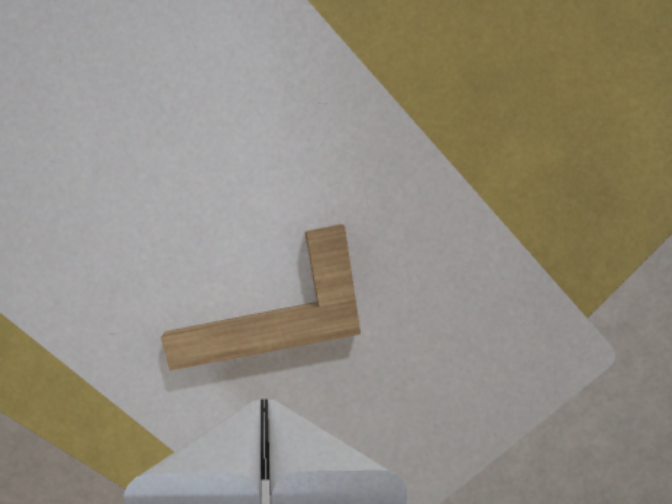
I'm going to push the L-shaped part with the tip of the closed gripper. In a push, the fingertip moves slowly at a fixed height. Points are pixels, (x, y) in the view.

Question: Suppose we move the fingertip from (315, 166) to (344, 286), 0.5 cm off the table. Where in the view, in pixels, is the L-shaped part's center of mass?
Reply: (278, 315)

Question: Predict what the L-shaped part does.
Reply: It slides, and turns clockwise by about 25° (seen from above).
